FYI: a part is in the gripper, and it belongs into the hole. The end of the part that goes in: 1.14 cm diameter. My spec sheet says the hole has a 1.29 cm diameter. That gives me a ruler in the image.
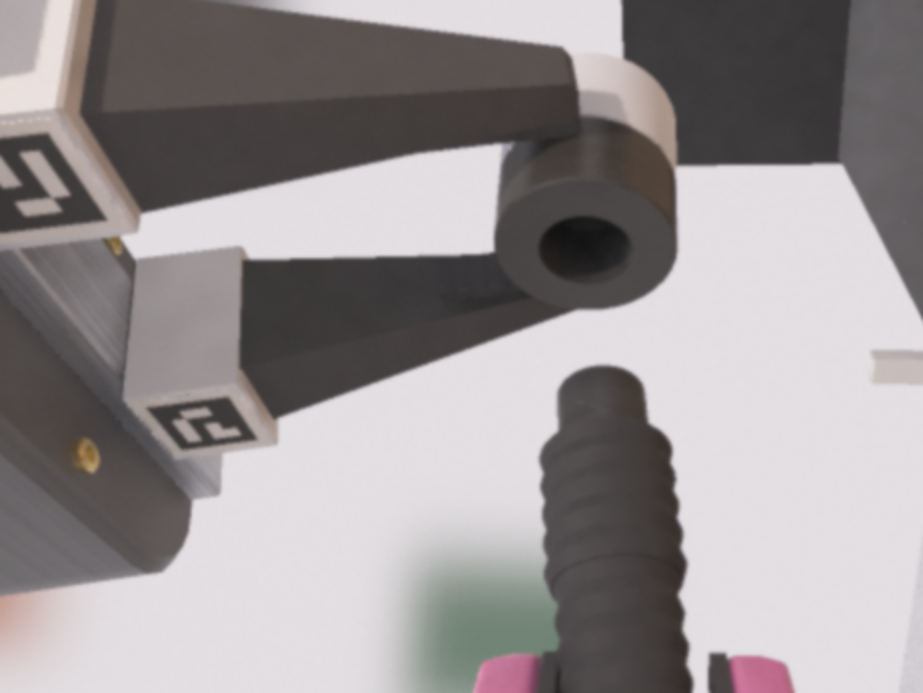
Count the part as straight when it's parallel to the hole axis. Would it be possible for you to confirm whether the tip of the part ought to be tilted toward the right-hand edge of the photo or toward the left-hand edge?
It ought to be tilted toward the right-hand edge.

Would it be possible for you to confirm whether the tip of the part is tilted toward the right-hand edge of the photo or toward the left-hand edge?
It is tilted toward the left-hand edge.

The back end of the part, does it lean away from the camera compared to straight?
No

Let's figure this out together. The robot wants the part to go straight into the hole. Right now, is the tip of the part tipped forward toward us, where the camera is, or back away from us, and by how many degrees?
Back away from us, 4 degrees.

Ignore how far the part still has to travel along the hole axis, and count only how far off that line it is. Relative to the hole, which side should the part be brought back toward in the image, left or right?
Left

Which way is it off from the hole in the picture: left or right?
Right

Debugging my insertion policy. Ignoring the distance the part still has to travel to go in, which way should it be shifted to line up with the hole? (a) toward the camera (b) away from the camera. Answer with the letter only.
a
